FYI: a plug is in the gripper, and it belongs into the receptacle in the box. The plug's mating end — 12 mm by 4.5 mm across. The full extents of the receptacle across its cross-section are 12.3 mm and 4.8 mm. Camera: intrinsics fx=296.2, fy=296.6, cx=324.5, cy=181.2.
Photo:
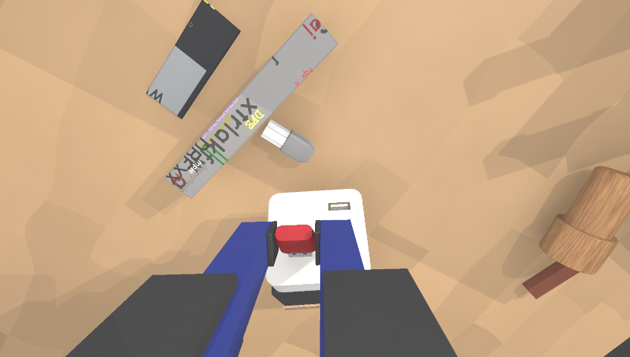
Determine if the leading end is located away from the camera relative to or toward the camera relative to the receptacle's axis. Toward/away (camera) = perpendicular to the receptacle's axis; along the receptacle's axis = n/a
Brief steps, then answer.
Leading end at (300, 252), receptacle at (339, 206)
Gap along the axis ≈ 0.2 mm
Pushed straight in, it lands at (300, 252)
Its miss has a component of 41.7 px toward the camera
Scale that way ≈ 1.78 px/mm
Offset = 41.7 / 1.78 = 23.4 mm
Final answer: Toward
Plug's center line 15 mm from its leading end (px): (297, 243)
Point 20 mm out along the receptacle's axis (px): (339, 189)
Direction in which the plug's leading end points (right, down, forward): [0.03, 0.49, 0.87]
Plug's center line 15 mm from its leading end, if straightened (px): (297, 243)
